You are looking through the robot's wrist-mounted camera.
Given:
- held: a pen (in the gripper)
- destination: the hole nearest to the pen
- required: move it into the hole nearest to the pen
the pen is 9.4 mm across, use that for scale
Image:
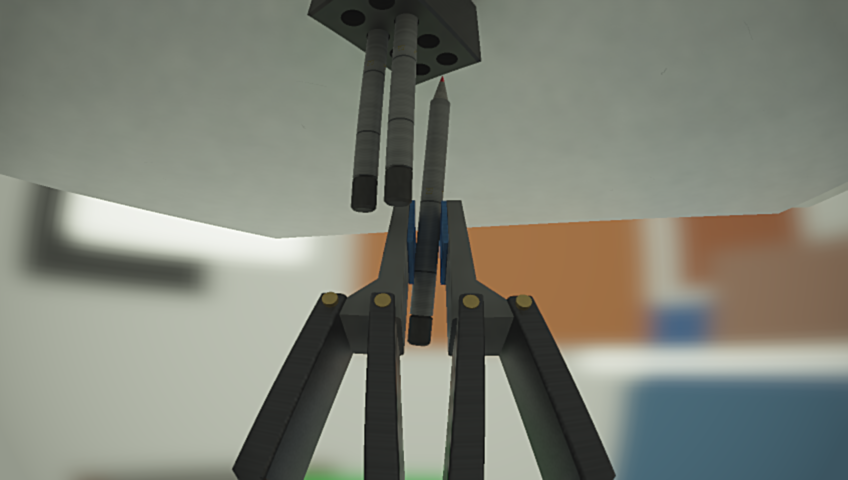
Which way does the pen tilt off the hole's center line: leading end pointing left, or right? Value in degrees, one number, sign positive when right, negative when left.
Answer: 4.3
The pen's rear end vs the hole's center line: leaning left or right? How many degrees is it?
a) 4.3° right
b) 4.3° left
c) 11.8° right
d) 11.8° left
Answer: b
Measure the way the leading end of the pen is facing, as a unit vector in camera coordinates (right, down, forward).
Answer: [0.09, -0.98, 0.15]
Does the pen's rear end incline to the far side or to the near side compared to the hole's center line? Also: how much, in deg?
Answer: 0.5° to the near side
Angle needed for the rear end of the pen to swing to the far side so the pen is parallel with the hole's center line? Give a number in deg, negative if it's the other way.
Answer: 0.5
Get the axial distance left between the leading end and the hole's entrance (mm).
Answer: 9
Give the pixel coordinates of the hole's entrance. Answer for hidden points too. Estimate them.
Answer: [446, 59]
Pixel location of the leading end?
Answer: [442, 76]
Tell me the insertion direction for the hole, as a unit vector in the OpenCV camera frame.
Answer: [0.02, -0.99, 0.15]
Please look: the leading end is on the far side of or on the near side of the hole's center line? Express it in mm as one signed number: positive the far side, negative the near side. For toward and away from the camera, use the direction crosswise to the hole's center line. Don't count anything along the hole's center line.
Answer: 3
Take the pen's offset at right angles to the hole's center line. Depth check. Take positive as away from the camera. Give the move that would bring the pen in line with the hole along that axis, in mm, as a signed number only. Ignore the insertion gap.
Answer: -3
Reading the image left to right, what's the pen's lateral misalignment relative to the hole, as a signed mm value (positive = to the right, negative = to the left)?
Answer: -2 mm
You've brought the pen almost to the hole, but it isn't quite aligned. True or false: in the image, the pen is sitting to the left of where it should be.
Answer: True
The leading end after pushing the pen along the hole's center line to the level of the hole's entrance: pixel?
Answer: [442, 62]
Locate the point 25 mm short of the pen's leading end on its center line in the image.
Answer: [438, 120]
